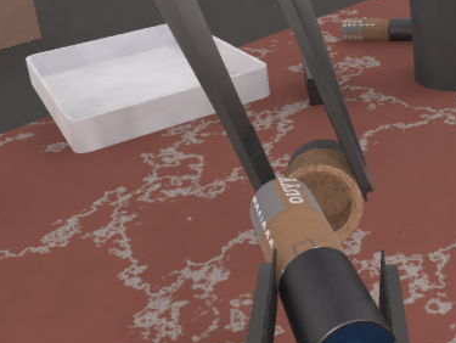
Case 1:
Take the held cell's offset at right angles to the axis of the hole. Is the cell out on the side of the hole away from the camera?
No
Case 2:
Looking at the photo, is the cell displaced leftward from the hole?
Yes
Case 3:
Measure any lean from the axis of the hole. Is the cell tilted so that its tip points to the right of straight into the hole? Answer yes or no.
no
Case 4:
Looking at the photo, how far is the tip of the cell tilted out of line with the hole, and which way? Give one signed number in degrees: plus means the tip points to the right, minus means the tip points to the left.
-20°
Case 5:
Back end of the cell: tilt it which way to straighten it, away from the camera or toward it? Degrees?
Toward the camera, 2°
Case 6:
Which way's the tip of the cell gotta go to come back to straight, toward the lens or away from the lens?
Away
